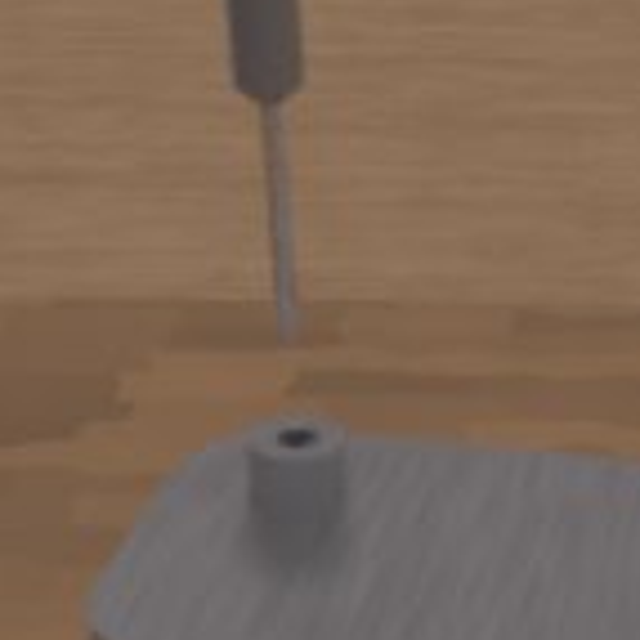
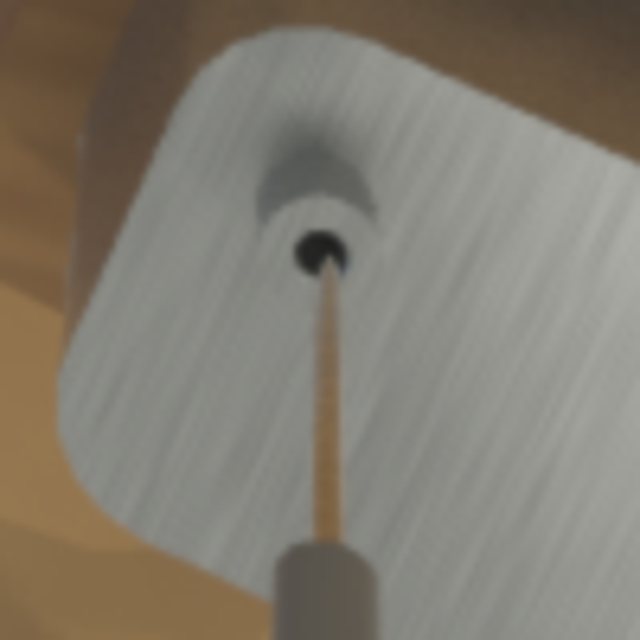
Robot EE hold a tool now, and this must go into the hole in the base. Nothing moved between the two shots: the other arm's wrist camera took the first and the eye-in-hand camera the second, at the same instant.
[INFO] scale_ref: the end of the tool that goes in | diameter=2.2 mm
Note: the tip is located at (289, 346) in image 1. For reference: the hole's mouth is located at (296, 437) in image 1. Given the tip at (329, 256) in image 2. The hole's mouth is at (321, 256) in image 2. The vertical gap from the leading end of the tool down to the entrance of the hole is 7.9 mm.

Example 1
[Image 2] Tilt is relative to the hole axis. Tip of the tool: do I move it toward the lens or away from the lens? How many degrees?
Away from the lens, 9°

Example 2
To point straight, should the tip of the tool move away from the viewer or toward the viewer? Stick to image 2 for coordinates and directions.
away

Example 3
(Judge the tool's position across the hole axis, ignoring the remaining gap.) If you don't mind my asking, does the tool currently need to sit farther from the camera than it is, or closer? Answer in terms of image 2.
farther

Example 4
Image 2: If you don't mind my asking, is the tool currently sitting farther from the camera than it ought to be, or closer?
closer

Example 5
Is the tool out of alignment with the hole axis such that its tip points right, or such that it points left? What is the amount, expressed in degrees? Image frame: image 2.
Right, 5°

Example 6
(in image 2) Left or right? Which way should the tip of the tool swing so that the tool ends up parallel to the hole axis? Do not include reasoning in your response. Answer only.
Left
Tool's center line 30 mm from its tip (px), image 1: (269, 78)
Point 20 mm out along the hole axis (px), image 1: (293, 249)
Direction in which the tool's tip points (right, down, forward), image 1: [0.03, 0.87, 0.50]
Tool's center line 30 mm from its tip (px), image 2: (326, 588)
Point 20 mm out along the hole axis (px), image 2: (340, 413)
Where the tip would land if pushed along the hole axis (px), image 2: (322, 201)
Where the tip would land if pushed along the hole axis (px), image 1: (290, 417)
